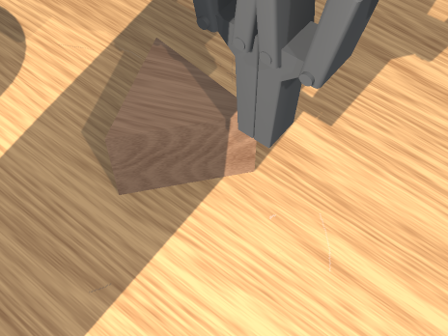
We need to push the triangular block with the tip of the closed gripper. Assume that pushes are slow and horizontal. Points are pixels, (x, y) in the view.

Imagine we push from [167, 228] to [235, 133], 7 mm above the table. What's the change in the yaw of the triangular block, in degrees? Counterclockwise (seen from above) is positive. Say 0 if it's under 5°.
39
